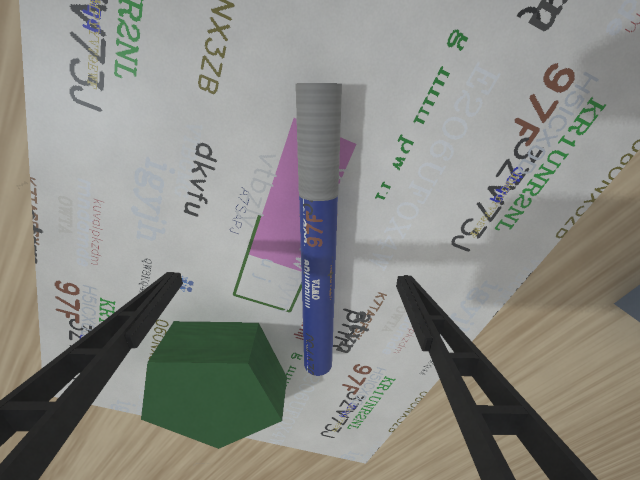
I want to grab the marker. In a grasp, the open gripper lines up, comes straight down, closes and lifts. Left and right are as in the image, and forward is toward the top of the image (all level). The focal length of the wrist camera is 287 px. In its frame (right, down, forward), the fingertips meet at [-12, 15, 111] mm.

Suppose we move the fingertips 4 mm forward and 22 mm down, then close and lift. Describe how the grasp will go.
It's held firmly, and lifts cleanly.

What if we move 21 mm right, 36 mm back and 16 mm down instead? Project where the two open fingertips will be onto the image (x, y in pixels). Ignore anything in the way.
[254, 320] and [422, 322]

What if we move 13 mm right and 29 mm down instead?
[235, 241] and [408, 244]

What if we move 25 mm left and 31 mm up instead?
[50, 339] and [337, 342]

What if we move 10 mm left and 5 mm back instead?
[158, 287] and [368, 290]

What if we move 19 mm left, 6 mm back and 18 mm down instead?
[160, 266] and [344, 268]
